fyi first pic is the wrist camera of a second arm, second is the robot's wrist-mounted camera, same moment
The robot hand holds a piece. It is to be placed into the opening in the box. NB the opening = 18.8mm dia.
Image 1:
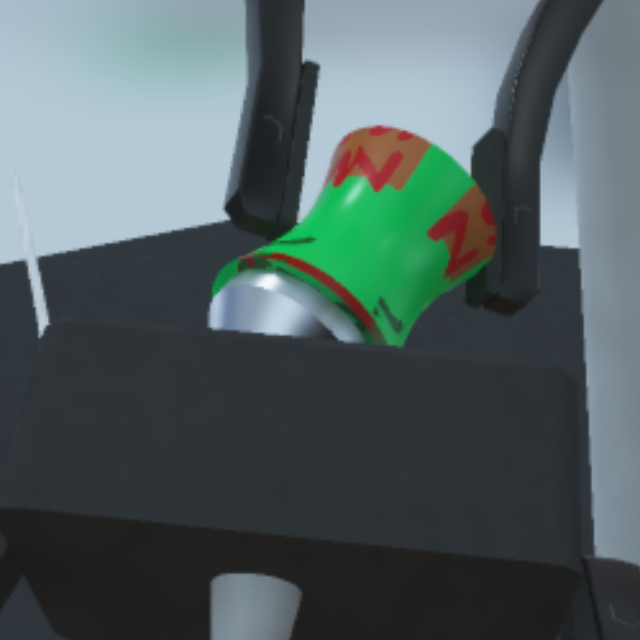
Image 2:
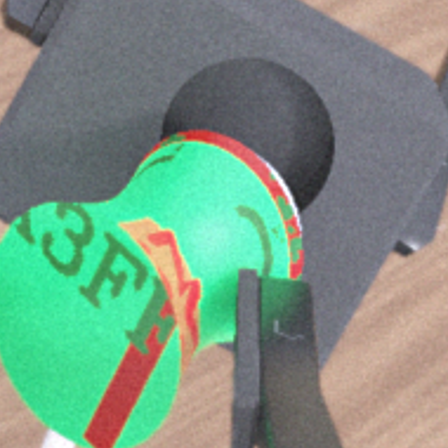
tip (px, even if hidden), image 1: (263, 386)
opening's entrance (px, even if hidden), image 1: (283, 396)
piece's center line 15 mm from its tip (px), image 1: (348, 282)
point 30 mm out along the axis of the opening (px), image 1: (322, 117)
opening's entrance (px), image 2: (247, 143)
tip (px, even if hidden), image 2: (240, 214)
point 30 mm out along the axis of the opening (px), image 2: (244, 283)
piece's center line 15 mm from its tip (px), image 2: (161, 268)
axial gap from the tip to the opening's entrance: 3.2 mm
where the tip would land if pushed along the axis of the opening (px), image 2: (241, 201)
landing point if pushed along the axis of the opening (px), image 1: (258, 420)

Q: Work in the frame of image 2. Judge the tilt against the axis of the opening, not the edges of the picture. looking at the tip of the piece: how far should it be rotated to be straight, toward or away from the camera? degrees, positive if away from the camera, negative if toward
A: -2°

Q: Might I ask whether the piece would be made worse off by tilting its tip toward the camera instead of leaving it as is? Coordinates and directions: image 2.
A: No

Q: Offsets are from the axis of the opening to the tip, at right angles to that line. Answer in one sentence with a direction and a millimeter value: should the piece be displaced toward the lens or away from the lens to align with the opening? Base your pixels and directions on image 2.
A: It should be displaced 6.3 mm toward the lens.

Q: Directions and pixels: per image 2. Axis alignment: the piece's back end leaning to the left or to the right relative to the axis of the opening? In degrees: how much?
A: left, 29°

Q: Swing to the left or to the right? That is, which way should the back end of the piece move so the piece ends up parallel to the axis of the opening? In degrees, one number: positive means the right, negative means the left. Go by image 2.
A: 29
